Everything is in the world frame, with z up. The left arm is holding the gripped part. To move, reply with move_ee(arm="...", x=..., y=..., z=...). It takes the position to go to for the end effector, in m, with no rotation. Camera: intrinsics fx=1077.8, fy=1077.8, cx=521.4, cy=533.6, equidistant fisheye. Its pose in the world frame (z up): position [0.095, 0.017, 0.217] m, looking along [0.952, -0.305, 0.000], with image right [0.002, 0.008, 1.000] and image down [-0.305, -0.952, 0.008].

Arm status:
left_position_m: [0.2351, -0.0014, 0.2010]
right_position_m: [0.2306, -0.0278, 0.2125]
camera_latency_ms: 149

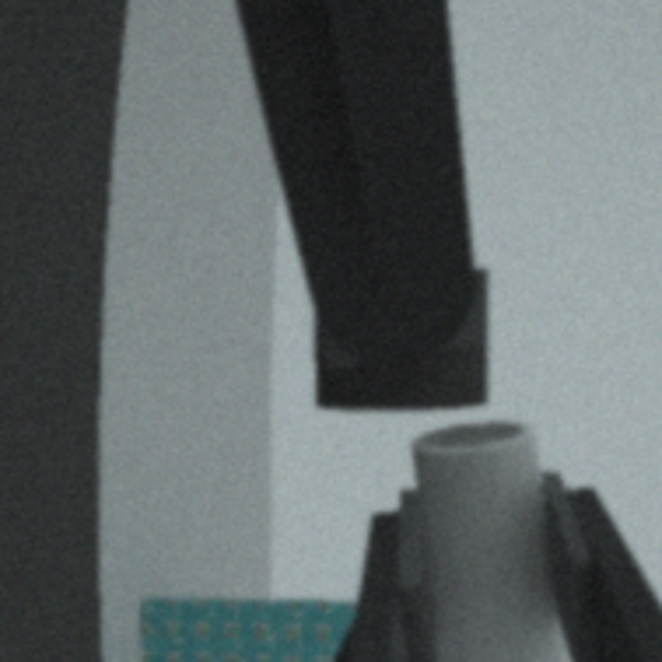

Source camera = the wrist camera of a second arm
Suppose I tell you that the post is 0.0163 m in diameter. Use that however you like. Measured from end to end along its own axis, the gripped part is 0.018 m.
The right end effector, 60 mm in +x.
move_ee(arm="right", x=0.2906, y=-0.0278, z=0.2125)
